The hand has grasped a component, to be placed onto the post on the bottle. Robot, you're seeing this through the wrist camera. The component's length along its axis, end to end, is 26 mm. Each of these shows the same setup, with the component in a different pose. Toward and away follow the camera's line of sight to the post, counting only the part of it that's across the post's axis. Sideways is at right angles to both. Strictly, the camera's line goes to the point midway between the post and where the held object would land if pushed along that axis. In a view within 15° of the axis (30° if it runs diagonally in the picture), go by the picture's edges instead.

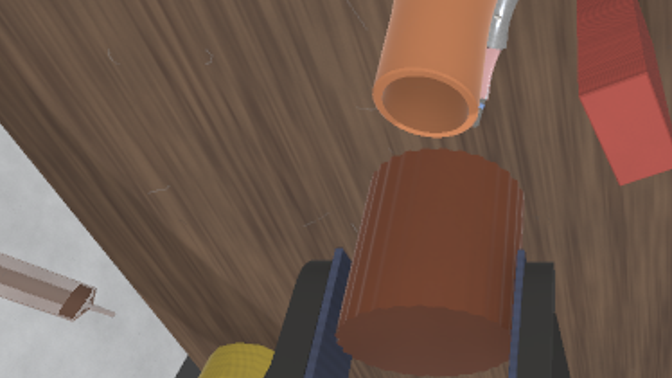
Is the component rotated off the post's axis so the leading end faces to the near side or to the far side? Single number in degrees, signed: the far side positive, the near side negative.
4
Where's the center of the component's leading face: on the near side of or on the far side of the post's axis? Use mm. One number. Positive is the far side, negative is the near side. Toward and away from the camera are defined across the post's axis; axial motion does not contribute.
-6
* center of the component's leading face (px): [449, 197]
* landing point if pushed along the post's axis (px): [464, 90]

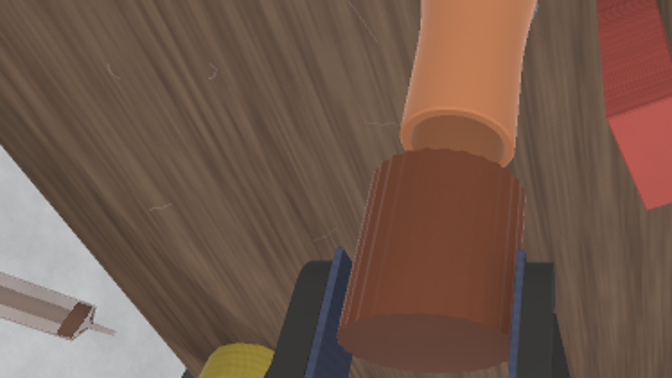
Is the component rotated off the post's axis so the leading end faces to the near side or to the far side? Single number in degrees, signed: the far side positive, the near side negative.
0
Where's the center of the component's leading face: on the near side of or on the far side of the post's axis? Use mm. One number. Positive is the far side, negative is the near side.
0
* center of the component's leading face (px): [451, 194]
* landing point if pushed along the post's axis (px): [458, 145]

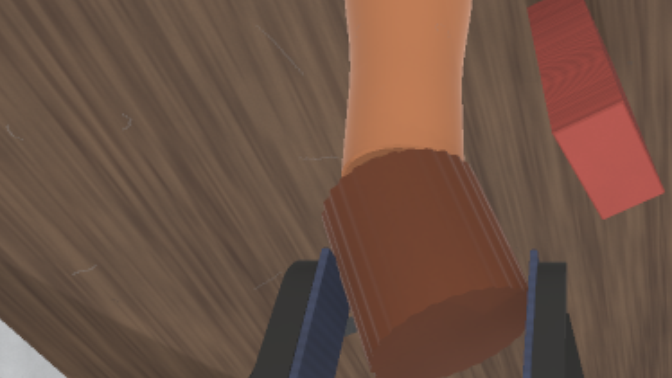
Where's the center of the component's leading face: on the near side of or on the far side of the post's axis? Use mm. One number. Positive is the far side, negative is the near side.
0
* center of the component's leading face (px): [403, 202]
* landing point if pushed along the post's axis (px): [404, 182]

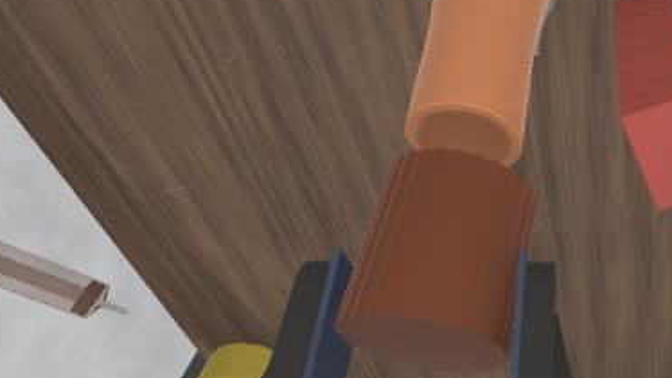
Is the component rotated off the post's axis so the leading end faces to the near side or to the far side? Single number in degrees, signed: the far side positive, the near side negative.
-2
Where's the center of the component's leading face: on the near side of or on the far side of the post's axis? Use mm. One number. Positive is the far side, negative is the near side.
2
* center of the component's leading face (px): [465, 193]
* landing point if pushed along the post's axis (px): [473, 149]

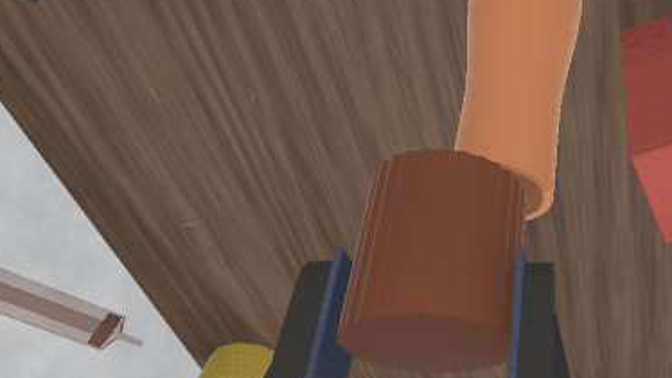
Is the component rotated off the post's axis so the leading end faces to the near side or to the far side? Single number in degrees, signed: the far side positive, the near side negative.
-1
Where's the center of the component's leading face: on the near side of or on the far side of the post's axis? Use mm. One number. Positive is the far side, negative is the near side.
-9
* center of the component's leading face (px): [451, 194]
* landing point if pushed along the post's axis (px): [458, 158]

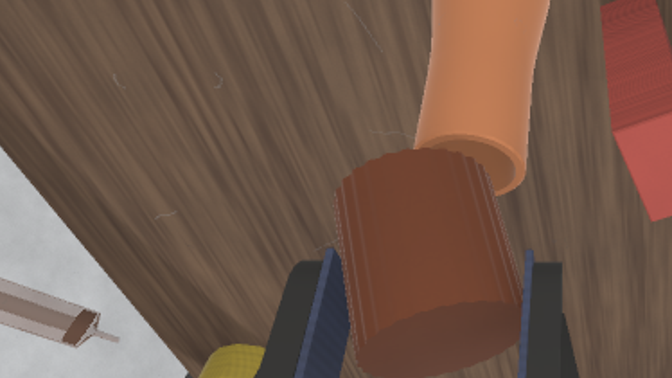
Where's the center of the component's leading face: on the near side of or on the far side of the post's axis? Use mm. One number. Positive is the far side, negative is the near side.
-1
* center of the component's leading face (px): [416, 197]
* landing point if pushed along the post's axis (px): [423, 158]

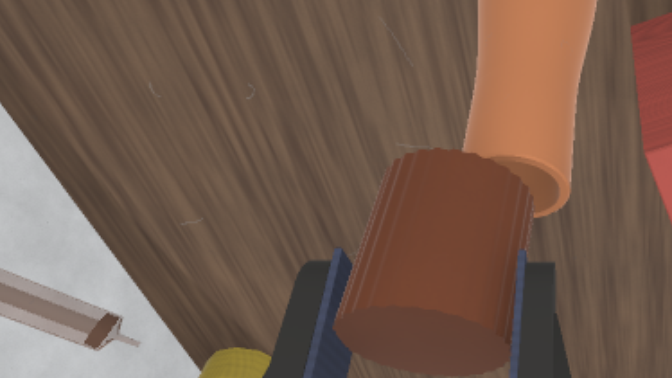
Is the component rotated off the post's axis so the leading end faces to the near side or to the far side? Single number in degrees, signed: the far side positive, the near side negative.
1
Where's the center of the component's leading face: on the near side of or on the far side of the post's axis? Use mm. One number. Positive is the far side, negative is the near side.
-1
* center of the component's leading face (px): [460, 197]
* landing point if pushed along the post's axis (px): [464, 178]

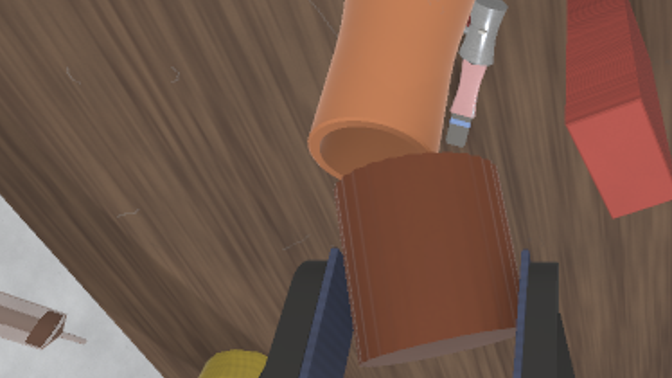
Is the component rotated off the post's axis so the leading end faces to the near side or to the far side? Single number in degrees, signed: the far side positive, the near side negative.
-12
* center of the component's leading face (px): [419, 183]
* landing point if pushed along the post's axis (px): [423, 159]
